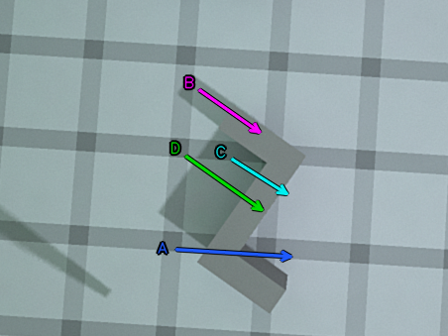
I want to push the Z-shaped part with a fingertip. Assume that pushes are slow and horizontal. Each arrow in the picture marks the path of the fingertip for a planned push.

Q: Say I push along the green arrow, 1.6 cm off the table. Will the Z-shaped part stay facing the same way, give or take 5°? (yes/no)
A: yes
